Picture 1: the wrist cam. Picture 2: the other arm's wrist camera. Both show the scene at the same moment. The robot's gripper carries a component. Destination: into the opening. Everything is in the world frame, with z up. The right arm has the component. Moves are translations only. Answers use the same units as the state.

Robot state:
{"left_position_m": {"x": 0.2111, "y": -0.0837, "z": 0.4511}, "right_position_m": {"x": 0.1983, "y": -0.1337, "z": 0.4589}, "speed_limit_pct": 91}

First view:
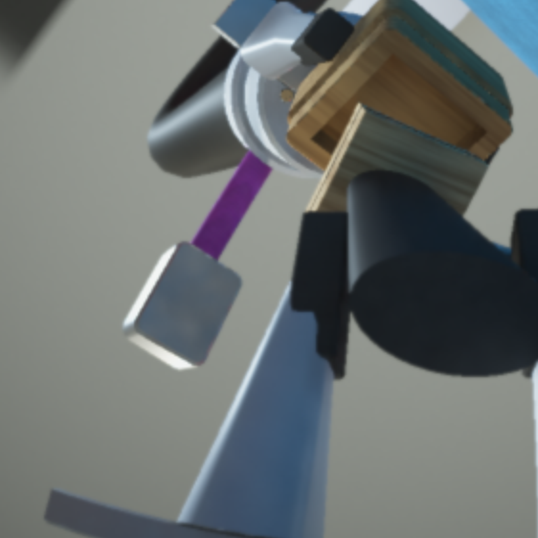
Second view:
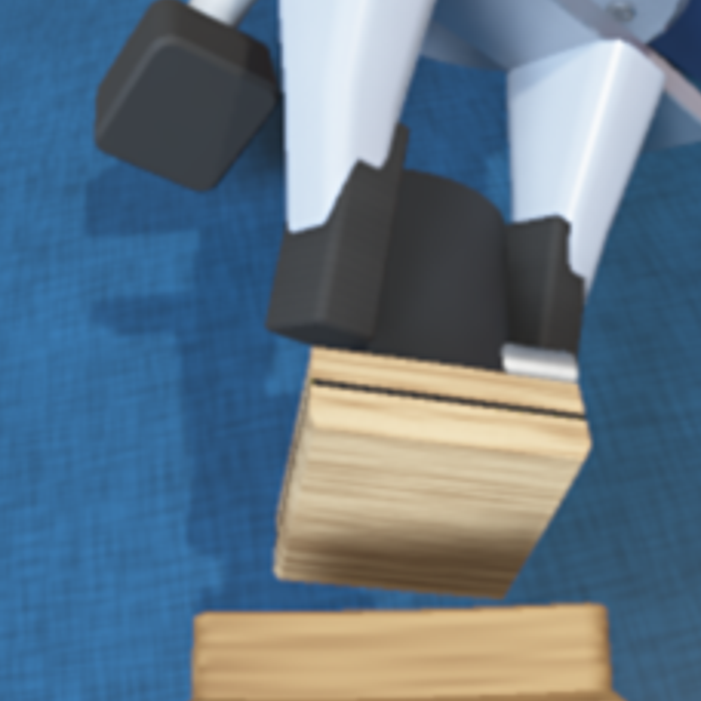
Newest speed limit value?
91%
